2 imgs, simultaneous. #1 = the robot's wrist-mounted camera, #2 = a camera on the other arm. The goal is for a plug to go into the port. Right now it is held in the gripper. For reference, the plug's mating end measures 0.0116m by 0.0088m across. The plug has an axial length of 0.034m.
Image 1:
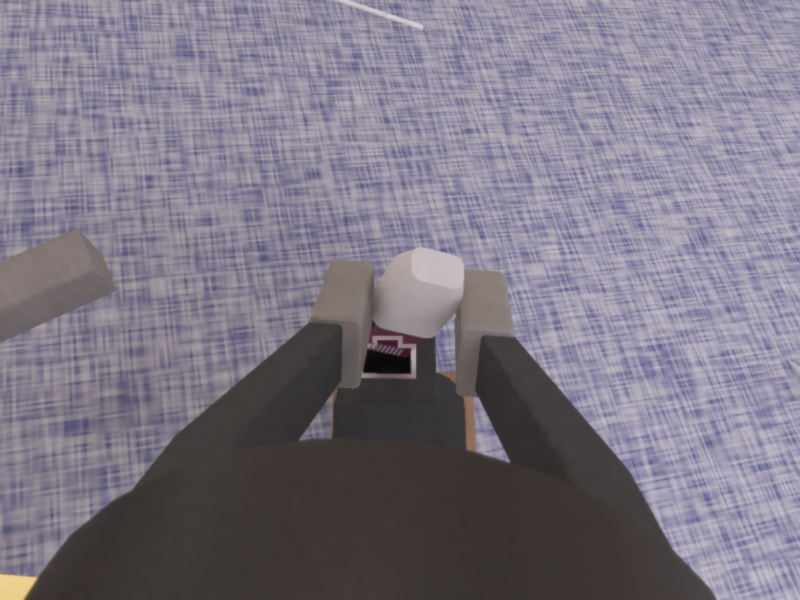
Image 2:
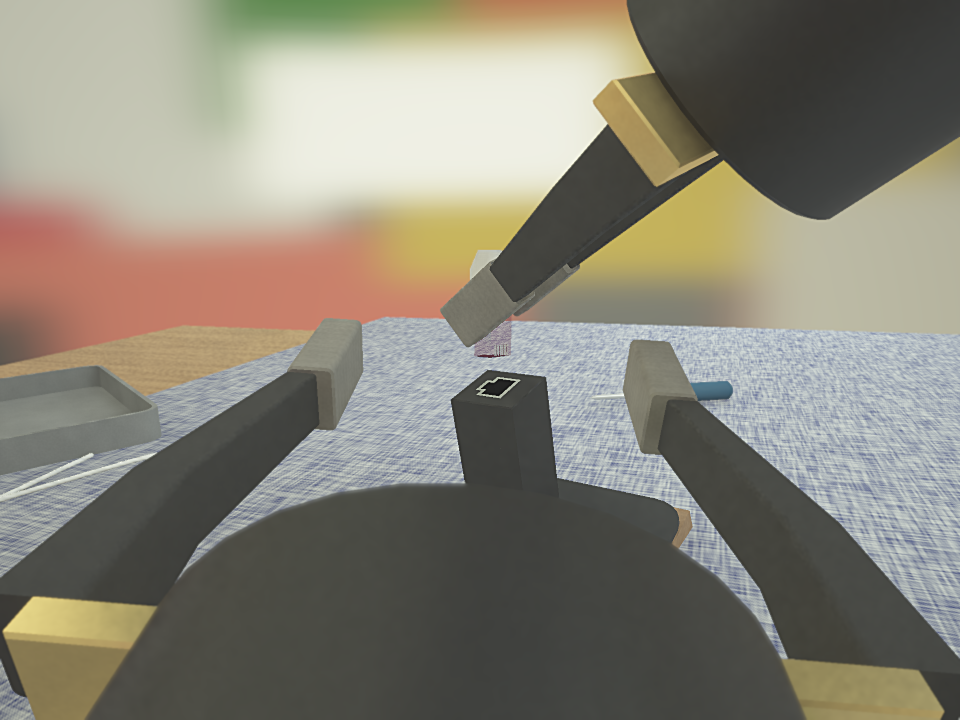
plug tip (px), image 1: (383, 340)
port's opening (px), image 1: (387, 360)
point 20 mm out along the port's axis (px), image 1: (386, 326)
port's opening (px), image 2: (498, 387)
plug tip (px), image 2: (492, 356)
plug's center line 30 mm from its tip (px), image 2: (494, 264)
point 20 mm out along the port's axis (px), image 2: (491, 332)
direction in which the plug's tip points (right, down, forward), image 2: [-0.02, 0.99, 0.10]
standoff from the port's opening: 12 mm
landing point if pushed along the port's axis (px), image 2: (497, 388)
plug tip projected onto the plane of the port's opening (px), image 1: (384, 360)
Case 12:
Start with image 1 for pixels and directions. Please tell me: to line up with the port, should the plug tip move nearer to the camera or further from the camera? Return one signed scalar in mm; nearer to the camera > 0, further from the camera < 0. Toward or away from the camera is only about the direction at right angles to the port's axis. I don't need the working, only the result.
0
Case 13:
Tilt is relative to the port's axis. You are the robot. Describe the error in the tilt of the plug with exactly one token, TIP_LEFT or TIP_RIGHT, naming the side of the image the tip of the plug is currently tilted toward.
TIP_LEFT
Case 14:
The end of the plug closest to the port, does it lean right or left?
It leans left.
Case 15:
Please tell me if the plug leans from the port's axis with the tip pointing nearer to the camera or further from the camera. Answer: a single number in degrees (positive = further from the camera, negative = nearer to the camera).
-1
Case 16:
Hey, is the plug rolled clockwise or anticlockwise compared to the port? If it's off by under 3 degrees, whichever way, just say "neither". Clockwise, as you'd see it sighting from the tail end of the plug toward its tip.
clockwise
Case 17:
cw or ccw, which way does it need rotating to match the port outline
ccw
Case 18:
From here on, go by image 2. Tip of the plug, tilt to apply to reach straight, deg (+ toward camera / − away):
-17°
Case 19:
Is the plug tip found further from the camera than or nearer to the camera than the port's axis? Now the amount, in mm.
0 mm
